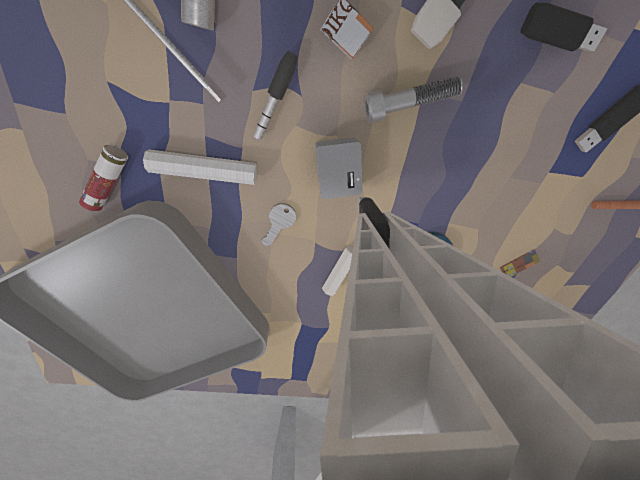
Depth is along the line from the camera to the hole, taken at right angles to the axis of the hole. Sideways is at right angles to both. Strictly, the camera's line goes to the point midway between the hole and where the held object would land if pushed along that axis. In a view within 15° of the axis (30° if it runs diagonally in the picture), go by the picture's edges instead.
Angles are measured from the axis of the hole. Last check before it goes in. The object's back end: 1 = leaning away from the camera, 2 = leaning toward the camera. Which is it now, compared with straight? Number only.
2
